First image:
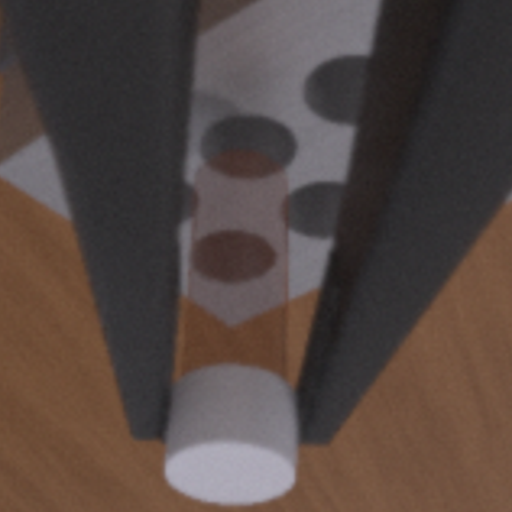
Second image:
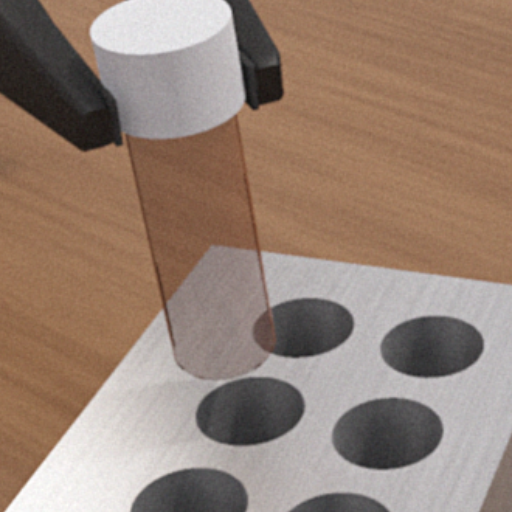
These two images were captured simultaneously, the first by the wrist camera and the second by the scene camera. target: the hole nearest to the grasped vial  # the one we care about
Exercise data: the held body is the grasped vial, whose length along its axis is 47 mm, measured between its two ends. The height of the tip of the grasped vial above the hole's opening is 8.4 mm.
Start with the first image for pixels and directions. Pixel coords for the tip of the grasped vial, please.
(241, 178)
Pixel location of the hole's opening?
(248, 147)
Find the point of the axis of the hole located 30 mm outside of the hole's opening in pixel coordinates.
(251, 314)
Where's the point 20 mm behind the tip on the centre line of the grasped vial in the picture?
(237, 292)
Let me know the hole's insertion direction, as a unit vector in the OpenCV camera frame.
[0.04, -0.92, 0.40]
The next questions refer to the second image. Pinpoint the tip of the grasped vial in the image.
(225, 351)
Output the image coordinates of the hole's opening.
(250, 410)
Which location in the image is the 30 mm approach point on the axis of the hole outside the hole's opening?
(223, 216)
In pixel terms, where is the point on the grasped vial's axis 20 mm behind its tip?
(200, 222)
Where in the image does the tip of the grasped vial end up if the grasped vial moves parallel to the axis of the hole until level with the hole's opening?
(233, 402)
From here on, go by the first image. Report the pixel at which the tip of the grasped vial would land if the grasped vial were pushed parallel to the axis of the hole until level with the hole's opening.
(241, 134)
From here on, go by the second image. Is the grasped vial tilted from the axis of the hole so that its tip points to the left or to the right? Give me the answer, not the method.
Right
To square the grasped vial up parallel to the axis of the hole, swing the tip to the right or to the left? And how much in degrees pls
2 degrees left
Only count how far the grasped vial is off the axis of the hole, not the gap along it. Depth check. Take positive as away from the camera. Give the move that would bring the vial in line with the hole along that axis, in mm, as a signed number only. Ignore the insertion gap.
-2
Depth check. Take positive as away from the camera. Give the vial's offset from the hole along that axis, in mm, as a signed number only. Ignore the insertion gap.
+2
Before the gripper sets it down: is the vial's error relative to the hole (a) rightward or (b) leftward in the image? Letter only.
b
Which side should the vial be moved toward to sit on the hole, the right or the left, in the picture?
right
